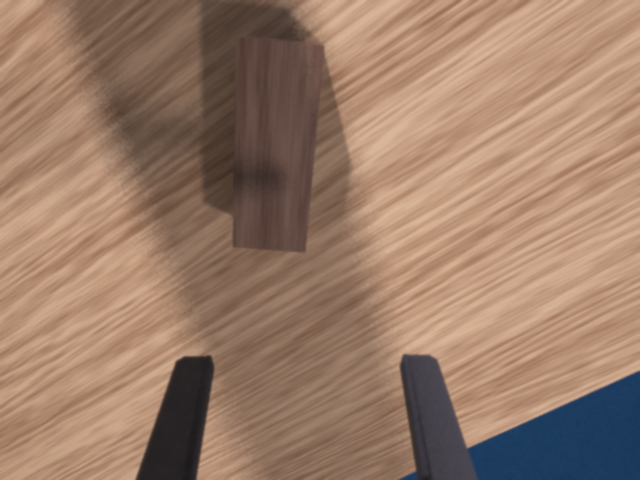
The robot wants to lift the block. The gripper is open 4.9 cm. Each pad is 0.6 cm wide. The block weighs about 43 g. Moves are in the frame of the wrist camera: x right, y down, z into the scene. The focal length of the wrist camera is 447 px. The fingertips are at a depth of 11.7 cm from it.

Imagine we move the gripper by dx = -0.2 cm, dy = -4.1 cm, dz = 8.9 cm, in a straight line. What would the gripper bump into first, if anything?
The block

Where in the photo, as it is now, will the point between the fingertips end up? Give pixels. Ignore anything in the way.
[307, 218]
